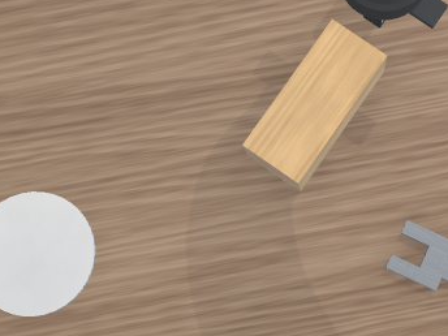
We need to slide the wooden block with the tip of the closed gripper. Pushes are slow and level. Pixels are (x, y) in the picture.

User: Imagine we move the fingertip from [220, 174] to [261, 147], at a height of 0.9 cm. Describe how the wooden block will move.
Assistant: It slides along with almost no turn.
